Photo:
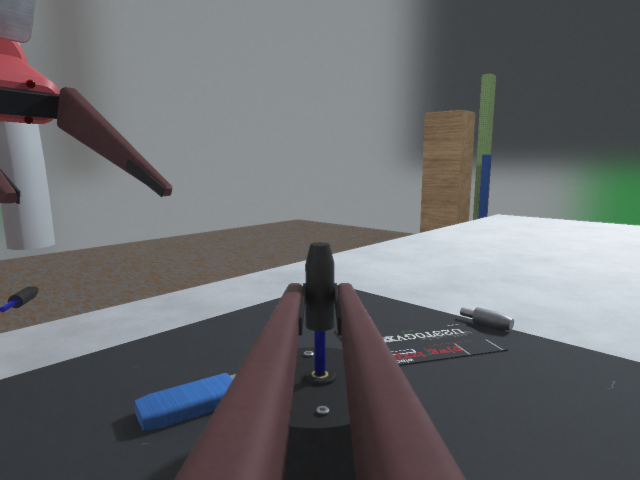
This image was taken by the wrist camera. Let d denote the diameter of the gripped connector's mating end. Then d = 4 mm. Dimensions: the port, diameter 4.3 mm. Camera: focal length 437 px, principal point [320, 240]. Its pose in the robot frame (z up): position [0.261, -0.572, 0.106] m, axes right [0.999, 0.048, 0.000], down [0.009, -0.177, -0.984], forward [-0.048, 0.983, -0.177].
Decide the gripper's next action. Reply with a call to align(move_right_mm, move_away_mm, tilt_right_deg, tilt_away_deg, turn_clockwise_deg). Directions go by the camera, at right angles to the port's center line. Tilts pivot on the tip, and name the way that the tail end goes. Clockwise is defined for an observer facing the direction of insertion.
align(0.0, -0.1, 0, 0, 0)
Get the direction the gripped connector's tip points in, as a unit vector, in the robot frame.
[0.00, 0.00, -1.00]
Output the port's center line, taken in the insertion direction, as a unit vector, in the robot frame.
[0.00, 0.00, -1.00]
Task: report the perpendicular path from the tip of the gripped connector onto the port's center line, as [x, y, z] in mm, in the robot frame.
[0.0, -0.1, 0.0]
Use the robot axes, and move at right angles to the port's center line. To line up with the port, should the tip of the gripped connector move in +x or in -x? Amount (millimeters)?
0.0 mm
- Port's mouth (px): [319, 374]
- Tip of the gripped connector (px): [319, 373]
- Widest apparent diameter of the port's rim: 12 px
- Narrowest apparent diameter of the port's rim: 6 px
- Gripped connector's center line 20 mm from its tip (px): [319, 320]
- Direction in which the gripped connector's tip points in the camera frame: [0.00, 0.98, 0.18]
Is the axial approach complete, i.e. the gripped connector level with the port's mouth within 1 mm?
Yes
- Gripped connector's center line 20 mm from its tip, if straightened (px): [319, 320]
